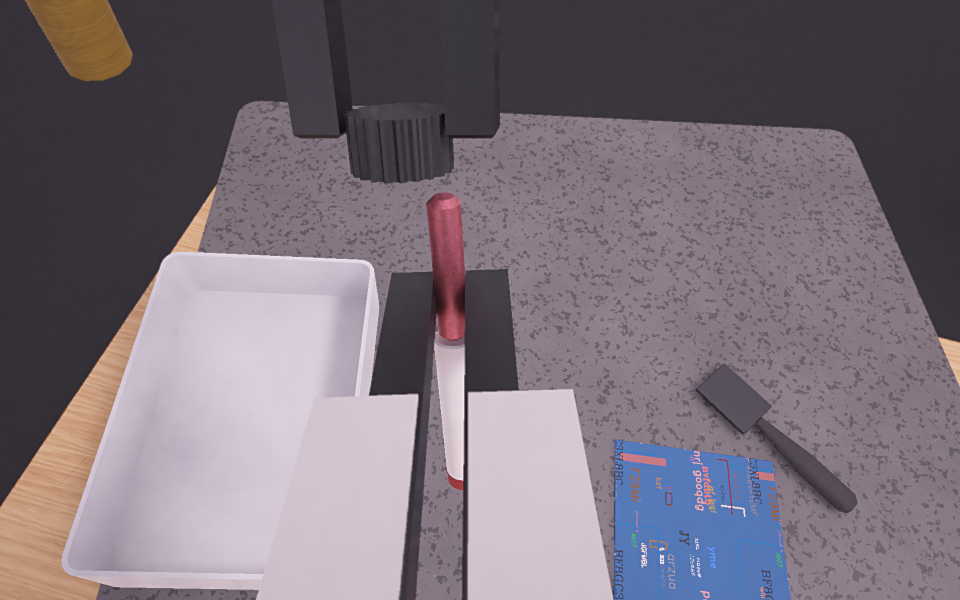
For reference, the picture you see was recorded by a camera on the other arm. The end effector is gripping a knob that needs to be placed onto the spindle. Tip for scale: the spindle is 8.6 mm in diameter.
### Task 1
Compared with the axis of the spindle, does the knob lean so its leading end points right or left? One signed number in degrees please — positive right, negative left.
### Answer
-1.8

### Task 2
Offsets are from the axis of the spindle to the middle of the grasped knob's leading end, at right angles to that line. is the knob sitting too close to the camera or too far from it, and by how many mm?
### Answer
too far from the camera, 6.2 mm

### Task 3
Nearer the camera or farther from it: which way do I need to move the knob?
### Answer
Nearer the camera.

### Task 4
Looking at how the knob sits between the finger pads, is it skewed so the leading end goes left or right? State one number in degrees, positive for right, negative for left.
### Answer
0.0

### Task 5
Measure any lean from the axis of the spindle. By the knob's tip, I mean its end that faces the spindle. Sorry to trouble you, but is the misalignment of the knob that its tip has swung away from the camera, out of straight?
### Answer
No

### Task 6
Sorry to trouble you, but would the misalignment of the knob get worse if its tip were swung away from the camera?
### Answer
No

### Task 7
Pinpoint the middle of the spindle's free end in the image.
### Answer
(442, 196)

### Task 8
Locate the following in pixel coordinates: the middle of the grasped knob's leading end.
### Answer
(402, 169)

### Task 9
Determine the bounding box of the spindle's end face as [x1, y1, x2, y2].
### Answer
[432, 192, 453, 200]

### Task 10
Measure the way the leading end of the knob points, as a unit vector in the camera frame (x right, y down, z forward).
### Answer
[0.02, 0.90, 0.44]

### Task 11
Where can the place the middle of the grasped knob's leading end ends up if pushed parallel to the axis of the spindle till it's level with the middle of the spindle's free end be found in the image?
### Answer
(405, 190)
